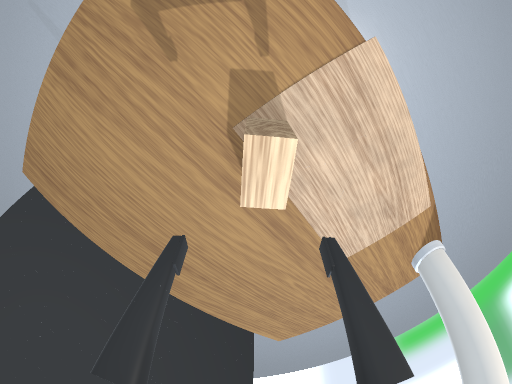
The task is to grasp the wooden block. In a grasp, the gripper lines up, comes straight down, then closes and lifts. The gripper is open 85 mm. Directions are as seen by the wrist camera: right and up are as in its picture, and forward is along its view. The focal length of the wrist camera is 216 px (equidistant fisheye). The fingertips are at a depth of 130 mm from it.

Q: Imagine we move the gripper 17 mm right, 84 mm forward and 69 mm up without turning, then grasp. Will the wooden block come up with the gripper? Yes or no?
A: Yes
